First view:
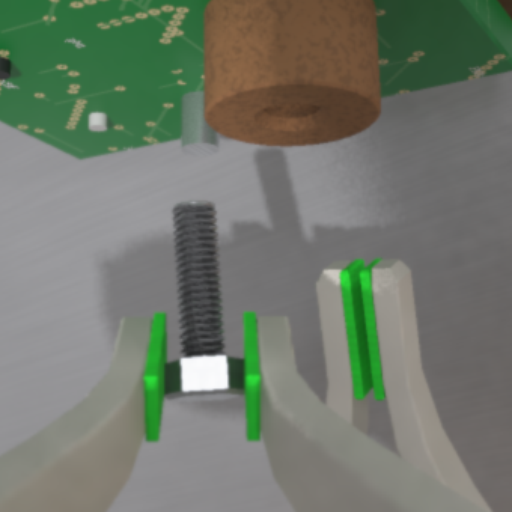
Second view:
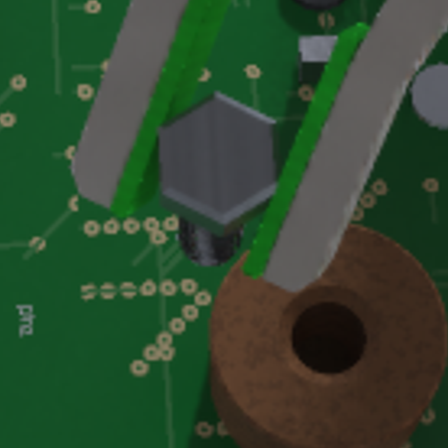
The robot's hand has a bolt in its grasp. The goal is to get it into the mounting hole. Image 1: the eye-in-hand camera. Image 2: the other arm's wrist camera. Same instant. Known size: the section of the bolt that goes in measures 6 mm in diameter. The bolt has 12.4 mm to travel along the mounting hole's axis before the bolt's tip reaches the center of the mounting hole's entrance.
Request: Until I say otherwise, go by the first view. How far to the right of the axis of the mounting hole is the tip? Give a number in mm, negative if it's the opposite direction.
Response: -13
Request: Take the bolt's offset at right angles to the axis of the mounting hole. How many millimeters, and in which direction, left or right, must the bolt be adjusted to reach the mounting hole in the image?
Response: 13 mm, right
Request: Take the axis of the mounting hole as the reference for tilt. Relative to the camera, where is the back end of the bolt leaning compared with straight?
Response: Away from the camera
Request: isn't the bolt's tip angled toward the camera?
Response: yes
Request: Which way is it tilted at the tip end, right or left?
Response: left
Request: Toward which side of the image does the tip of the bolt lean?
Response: Left
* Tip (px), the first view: (194, 206)
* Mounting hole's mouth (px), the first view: (292, 117)
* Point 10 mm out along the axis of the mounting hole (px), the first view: (294, 188)
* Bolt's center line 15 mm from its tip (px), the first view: (201, 320)
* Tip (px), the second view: (209, 236)
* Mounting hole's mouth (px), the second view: (329, 334)
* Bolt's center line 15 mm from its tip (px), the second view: (215, 190)
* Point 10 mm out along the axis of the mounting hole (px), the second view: (336, 306)
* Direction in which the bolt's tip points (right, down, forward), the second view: [-0.10, 0.16, 0.98]
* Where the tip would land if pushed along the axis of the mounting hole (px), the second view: (209, 276)
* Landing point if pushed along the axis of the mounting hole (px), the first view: (194, 117)
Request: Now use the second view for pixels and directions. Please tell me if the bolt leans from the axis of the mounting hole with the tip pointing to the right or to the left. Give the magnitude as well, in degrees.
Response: 2.5° left
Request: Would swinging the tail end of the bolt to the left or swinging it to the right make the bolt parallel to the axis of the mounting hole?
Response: Left
